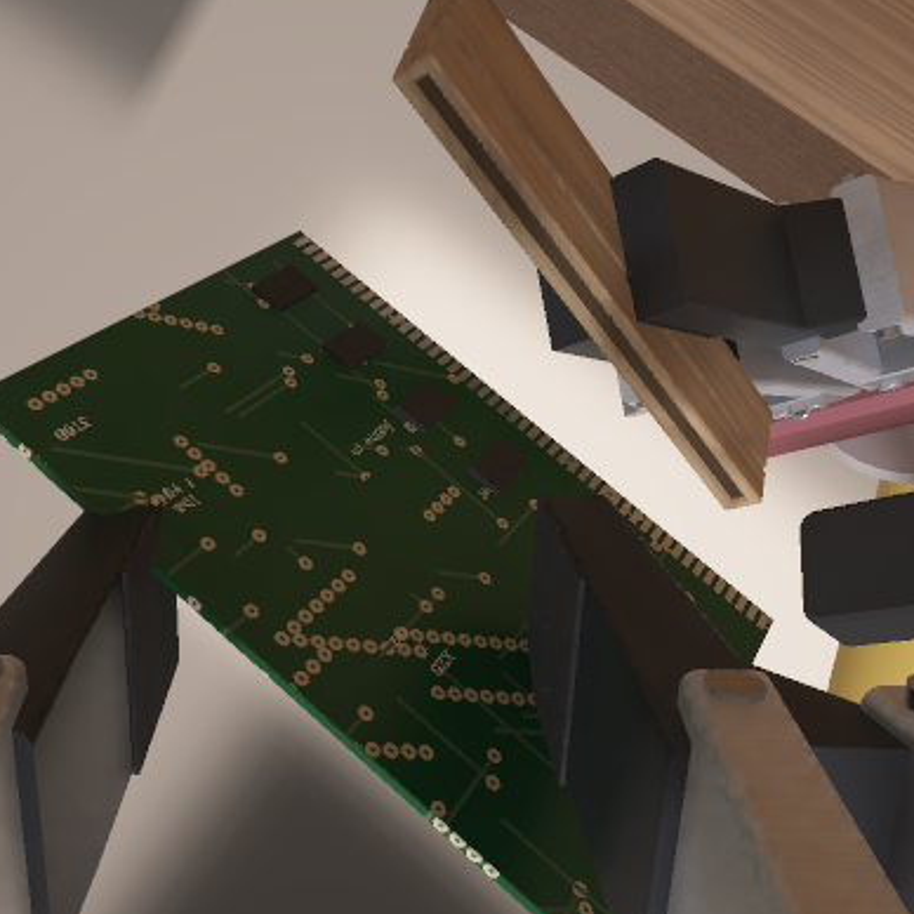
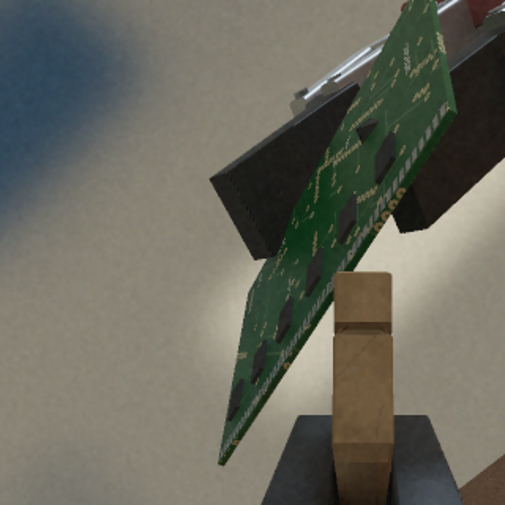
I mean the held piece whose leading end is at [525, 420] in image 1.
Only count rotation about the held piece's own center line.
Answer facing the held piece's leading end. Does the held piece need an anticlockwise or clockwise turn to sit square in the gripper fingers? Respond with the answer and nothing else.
Clockwise

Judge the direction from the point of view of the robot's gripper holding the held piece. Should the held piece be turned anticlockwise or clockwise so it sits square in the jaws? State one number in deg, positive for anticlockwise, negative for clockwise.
27

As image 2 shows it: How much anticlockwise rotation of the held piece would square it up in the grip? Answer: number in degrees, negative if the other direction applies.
-27

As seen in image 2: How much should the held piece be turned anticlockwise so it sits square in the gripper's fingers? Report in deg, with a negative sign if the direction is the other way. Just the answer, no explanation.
-27
